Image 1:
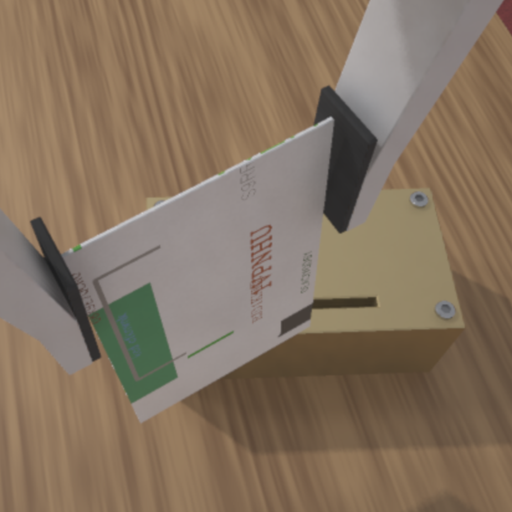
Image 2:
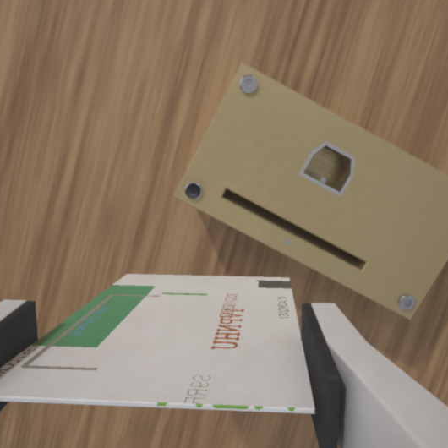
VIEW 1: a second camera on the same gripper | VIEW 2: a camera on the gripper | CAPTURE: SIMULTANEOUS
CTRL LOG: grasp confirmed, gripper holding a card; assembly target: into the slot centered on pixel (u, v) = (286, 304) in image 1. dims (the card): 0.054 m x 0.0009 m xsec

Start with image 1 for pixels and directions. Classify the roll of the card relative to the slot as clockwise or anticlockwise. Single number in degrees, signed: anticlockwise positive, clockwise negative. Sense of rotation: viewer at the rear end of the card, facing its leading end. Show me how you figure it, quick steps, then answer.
Across its leading end, its midline runs from (144, 419) to (304, 327)
Matched to the slot, that would run from (134, 378) to (320, 366)
So it's rolled about 27° anticlockwise
So: 27
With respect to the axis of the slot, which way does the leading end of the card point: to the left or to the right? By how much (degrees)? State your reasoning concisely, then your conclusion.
Leading end at (226, 372)
50 mm back along its center line: (215, 285)
If it were straight, that would be at (234, 291)
The difference has a component of 20.0 px to the left
At about 4.68 px/mm, that's 20.0 / 4.68 = 4.3 mm
Its rear end leans asin(4.3 / 50) = 5° that way, so its leading end points to the right
So: 5° right
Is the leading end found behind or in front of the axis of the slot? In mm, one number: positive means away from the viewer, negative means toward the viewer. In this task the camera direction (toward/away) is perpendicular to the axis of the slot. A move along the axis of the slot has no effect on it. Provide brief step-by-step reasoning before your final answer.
Image 1: leading end at (226, 372), slot at (286, 304)
Image 2: leading end at (207, 276), slot at (295, 230)
Let g be the gap along the axis, d the offset away from image 1's camera, and s the offset to the right in image 1
s ≈ -13.4 mm
In image 1 it looks -22.2 mm out along the axis: 0.44 g + 0.9 d + 0.06 s = -22.2
In image 2 it looks -32.8 mm across the axis (right is positive): 0.95 d + 0.32 s = -32.8
Solving: g = 12.8 mm, d = -30.0 mm
So: -30.0
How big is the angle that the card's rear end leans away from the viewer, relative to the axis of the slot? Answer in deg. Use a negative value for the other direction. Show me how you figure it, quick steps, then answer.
If it were straight, the card would be seen about 20° from end-on
It's seen about 22° from end-on
Its rear end leans 22 - 20 = 2° away from the viewer, so its leading end points toward the viewer
So: 2
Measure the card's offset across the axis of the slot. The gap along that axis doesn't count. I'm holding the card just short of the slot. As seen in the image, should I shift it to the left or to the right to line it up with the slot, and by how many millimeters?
To the right, 13.4 mm
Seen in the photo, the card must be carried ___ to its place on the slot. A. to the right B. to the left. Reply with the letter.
A
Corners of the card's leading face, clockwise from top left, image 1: (143, 418), (304, 326), (305, 329), (145, 420)
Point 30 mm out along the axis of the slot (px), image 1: (298, 256)
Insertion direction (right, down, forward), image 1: [0.01, 0.51, 0.86]
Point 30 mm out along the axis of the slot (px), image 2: (306, 250)
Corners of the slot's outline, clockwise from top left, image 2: (226, 188), (366, 262), (362, 270), (222, 197)
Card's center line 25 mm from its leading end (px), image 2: (196, 297)
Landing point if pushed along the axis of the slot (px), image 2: (210, 266)
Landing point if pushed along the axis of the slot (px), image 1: (225, 387)
